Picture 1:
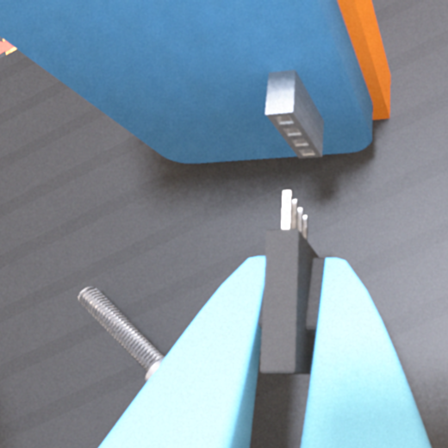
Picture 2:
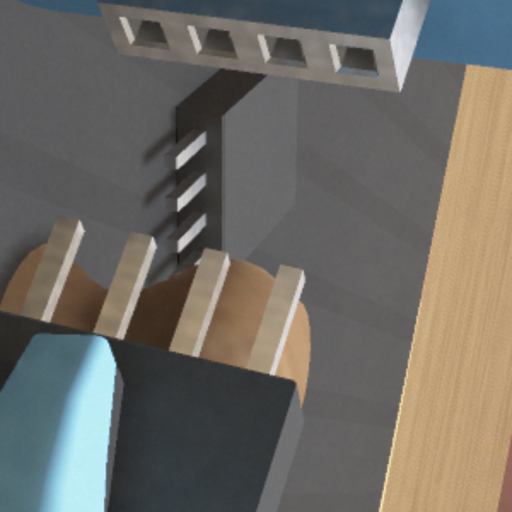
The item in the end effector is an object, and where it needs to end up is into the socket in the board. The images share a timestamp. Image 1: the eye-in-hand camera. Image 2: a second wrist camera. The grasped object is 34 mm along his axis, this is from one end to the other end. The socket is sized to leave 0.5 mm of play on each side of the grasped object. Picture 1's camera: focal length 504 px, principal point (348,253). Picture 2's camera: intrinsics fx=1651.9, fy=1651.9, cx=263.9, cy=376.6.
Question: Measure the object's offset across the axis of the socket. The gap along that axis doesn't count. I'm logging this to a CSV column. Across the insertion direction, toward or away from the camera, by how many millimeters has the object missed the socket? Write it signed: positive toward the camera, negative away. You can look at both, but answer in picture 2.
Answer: -1
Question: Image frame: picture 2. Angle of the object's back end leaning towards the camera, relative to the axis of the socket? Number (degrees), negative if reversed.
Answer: -2
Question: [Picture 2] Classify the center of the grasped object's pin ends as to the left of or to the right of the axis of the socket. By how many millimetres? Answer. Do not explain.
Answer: 0 mm
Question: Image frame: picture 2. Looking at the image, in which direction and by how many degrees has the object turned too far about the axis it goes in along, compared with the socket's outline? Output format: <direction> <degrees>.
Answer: clockwise 6
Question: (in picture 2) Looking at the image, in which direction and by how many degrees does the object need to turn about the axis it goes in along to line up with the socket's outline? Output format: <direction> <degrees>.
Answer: counterclockwise 6
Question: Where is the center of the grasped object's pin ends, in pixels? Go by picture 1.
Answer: (296,205)
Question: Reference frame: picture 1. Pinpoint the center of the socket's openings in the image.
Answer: (296,137)
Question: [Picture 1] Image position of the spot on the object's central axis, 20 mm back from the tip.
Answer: (293,300)
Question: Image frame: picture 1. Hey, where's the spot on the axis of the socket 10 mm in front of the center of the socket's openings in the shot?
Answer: (293,180)
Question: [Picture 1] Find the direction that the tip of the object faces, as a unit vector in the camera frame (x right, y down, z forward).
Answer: [0.00, -0.97, 0.25]
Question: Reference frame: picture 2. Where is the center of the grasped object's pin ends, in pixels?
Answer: (180,247)
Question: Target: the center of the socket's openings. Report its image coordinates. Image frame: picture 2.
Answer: (247,47)
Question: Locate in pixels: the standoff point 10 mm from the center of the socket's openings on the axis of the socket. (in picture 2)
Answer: (202,167)
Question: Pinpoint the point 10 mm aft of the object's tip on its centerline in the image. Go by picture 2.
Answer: (131,384)
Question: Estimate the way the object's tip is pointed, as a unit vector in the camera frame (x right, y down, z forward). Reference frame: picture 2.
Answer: [0.29, -0.89, 0.36]
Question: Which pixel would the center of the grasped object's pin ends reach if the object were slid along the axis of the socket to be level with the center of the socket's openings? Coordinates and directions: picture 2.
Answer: (251,56)
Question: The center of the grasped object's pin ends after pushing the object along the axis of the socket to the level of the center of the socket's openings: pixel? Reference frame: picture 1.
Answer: (300,136)
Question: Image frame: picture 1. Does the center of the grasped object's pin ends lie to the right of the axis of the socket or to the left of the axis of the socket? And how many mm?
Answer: Right, 1 mm
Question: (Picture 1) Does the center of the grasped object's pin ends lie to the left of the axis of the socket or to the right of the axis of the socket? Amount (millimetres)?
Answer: Right, 1 mm
